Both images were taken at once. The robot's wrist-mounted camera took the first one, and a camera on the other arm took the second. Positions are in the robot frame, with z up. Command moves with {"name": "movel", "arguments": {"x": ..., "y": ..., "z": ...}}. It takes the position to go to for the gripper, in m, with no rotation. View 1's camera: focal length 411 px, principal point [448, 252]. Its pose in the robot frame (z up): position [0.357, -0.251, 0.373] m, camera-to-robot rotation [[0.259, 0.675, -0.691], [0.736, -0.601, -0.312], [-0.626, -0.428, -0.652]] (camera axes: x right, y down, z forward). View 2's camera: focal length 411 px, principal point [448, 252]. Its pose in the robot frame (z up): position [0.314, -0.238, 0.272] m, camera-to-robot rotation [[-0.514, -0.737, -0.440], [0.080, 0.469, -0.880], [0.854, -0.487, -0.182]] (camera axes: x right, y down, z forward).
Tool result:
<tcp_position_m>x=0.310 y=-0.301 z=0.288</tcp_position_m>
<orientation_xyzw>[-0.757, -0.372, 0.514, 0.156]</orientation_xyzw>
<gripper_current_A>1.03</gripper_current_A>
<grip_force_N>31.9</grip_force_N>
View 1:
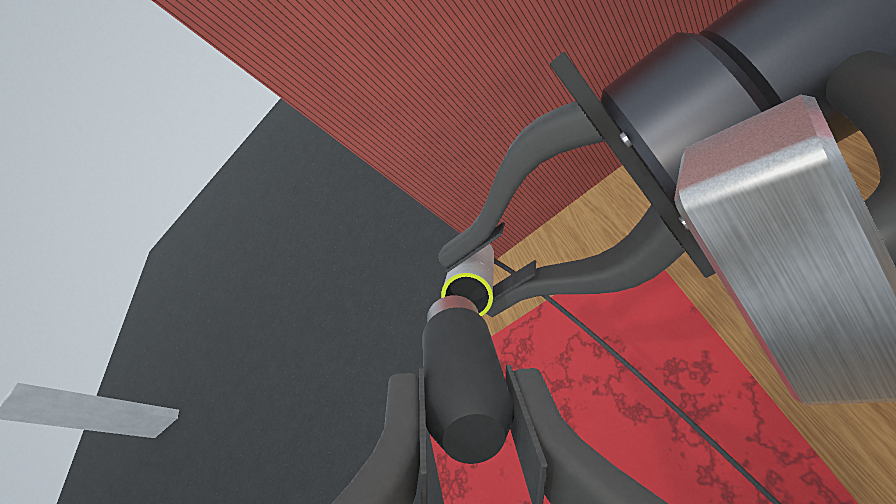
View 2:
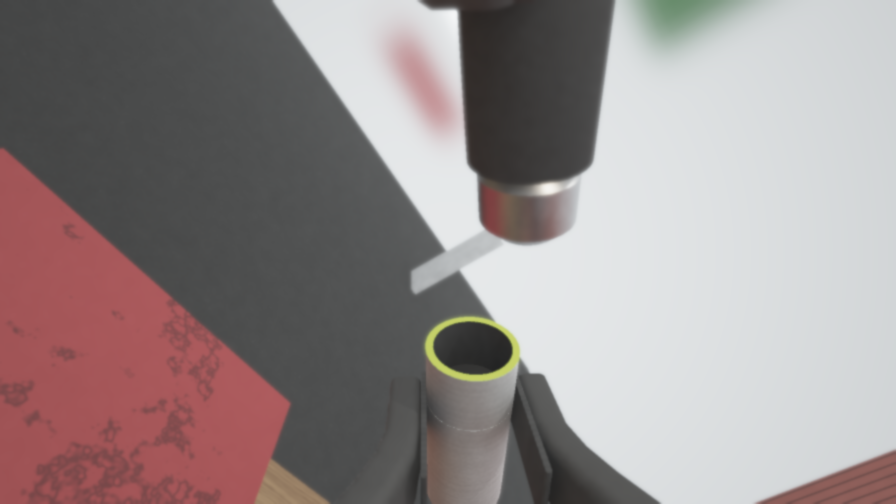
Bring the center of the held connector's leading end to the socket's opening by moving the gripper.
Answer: {"name": "movel", "arguments": {"x": 0.288, "y": -0.304, "z": 0.265}}
